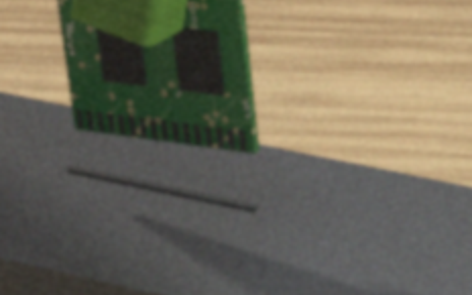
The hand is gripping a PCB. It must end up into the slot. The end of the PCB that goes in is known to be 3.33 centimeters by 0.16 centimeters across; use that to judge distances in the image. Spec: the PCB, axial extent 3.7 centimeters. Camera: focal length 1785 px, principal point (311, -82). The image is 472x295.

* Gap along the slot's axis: 12.5 mm
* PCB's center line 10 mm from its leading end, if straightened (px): (167, 83)
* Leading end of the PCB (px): (165, 140)
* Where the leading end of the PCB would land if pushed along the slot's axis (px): (162, 210)
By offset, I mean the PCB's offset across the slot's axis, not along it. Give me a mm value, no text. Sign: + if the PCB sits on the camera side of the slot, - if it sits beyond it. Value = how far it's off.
7.5
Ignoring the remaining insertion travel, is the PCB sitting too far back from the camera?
No.
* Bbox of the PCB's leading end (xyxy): [74, 126, 259, 155]
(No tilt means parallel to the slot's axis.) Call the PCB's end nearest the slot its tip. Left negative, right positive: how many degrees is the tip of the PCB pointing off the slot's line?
9°
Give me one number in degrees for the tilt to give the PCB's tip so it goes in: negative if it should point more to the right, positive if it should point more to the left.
+9°
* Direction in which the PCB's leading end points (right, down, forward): [0.09, 0.95, 0.31]
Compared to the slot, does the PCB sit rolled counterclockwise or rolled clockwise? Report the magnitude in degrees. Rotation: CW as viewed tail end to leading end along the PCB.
8° clockwise
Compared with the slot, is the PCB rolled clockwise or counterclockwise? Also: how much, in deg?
8° clockwise
